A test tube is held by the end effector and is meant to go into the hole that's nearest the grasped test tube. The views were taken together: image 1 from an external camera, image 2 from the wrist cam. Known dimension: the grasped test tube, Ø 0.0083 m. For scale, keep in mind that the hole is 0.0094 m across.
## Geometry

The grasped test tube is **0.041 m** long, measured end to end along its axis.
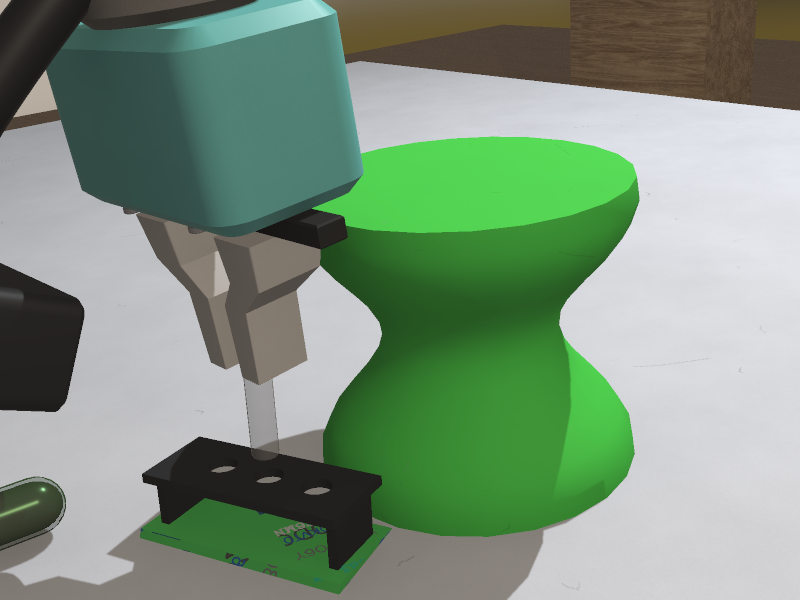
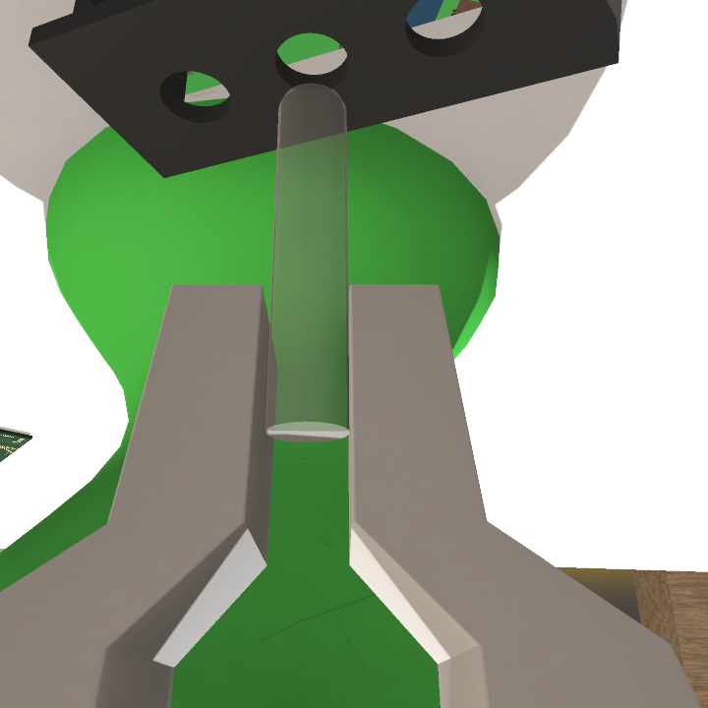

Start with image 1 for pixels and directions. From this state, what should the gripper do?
It's lined up and straight, so slide it straight in.
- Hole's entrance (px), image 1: (268, 475)
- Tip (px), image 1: (265, 454)
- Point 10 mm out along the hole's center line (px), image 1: (265, 445)
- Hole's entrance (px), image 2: (312, 64)
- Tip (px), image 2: (312, 106)
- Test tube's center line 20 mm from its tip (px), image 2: (310, 247)
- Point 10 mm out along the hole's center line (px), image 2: (310, 127)
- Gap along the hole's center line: 7.0 mm
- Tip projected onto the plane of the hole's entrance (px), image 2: (313, 63)
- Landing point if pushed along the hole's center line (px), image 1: (267, 475)
